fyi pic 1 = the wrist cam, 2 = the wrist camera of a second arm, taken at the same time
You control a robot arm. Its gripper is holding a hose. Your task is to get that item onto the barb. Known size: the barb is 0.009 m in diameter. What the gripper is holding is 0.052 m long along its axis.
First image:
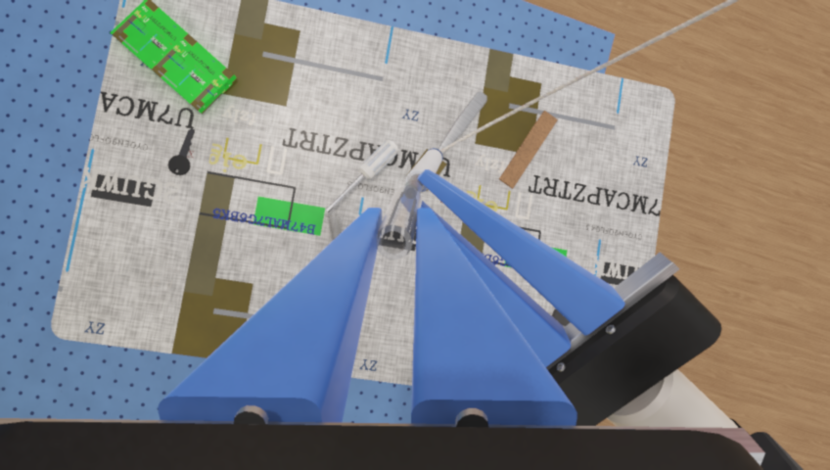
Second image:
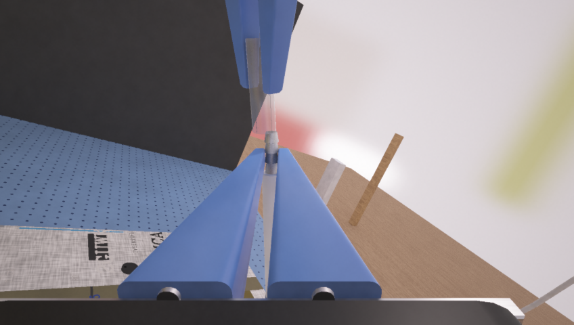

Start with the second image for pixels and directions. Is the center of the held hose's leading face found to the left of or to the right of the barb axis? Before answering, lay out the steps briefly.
Leading end at [264, 131], barb at [271, 131]
Gap along the axis ≈ 0.7 mm
Pushed straight on, it lands at [264, 132]
Its miss has a component of 6.9 px to the left
Scale that way ≈ 1.65 px/mm
Offset = 6.9 / 1.65 = 4.2 mm
Answer: Left

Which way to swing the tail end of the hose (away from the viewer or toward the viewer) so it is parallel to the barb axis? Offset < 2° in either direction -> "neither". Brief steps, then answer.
If it were straight, the hose would be seen about 79° from end-on
It's seen about 74° from end-on
Its tail end leans 79 - 74 = 5° toward the viewer, so its leading end points away from the viewer
Answer: Away

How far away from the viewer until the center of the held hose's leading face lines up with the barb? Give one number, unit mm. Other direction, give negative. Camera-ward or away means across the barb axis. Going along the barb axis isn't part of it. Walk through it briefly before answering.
The second image: leading end at [264, 131], barb at [271, 131]
The first image: leading end at [407, 200], barb at [411, 191]
Let g be the gap along the axis, d the offset away from the second image's camera, and s the offset to the right in the second image
s ≈ -4.2 mm
In the second image it looks 0.5 mm out along the axis: 0.98 g + 0.2 d = 0.5
In the first image it looks 0.7 mm across the axis (right is positive): -0.99 d + 0.11 s = 0.7
Solving: g = 0.7 mm, d = -1.2 mm
Answer: 1.2

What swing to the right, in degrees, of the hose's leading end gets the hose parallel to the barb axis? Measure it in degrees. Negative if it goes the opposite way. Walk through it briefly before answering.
Leading end at [264, 131]
50 mm back along its center line: [258, 42]
If it were straight, that would be at [261, 42]
The difference has a component of 3.2 px to the left
At about 1.82 px/mm, that's 3.2 / 1.82 = 1.8 mm
Its tail end leans asin(1.8 / 50) = 2° that way, so its leading end points to the right
Answer: -2
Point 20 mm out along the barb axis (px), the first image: [404, 201]
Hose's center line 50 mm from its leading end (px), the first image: [394, 240]
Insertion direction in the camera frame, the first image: [0.13, -0.29, 0.95]
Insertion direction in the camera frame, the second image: [0.01, 0.96, 0.28]
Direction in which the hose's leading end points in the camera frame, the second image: [0.04, 0.93, 0.37]
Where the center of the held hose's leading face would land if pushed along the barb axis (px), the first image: [407, 199]

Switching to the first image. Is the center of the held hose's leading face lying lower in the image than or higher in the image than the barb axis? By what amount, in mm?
Lower, 4.0 mm

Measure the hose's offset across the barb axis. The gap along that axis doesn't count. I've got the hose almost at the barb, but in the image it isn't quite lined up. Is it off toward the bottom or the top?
bottom
